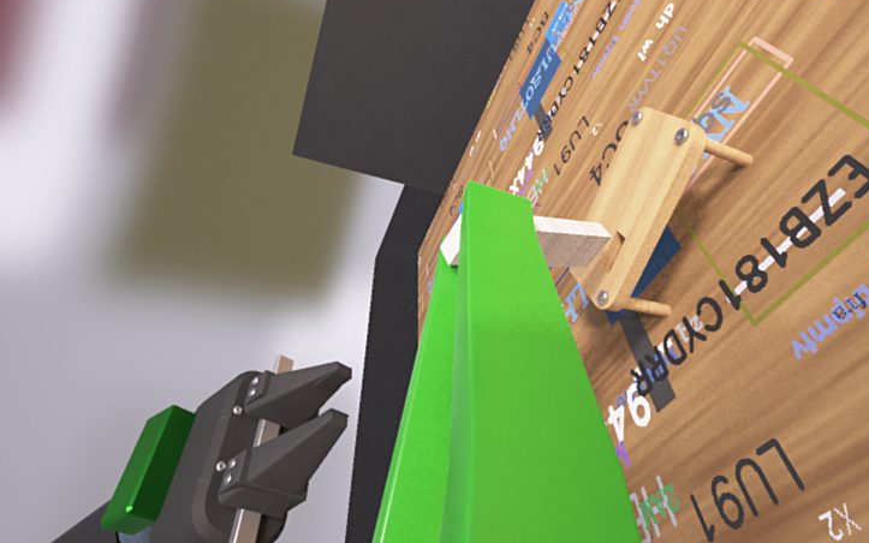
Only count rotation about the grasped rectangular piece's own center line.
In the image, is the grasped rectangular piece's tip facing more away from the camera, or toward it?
Away
